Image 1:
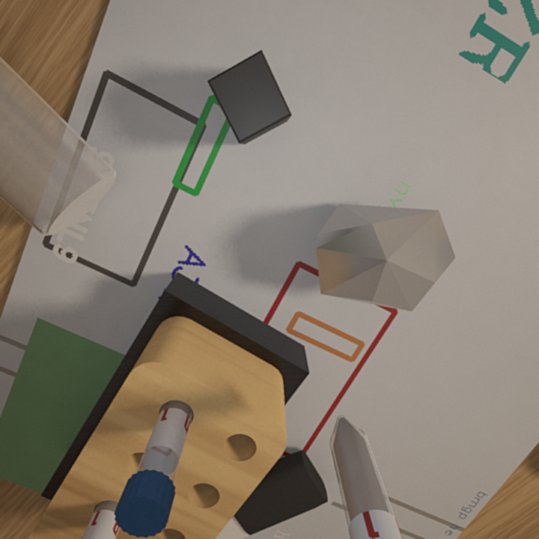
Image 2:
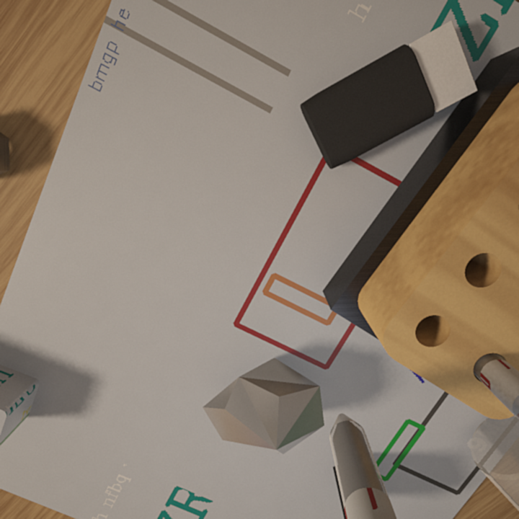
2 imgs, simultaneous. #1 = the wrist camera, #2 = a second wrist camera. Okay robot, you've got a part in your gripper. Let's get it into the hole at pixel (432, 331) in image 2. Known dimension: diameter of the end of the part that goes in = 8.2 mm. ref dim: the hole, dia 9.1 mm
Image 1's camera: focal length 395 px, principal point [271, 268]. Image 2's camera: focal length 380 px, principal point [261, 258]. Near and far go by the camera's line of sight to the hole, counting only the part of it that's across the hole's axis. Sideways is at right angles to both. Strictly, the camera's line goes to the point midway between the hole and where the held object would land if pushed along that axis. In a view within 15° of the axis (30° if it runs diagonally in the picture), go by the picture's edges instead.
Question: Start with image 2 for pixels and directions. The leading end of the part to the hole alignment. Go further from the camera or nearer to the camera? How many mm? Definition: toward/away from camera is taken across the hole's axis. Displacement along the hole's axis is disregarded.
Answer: nearer, 2 mm
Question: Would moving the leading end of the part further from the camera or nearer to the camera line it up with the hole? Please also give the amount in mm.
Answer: nearer, 2 mm
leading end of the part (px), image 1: [341, 418]
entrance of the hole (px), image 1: [239, 447]
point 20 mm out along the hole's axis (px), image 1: [233, 512]
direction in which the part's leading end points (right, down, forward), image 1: [-0.03, -0.34, 0.94]
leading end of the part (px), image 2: [341, 417]
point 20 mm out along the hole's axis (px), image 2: [473, 372]
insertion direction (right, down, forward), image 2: [0.01, -0.25, 0.97]
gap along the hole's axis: 11 mm
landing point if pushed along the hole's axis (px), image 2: [334, 391]
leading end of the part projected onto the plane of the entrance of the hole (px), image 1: [334, 390]
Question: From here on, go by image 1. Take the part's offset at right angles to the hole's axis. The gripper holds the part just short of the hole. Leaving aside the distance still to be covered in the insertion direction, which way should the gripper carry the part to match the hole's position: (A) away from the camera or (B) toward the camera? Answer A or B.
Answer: A
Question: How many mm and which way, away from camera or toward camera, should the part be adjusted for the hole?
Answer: 16 mm away from the camera.
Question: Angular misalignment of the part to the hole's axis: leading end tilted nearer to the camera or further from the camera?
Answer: nearer
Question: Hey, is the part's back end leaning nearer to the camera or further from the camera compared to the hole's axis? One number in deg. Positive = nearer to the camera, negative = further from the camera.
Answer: -3
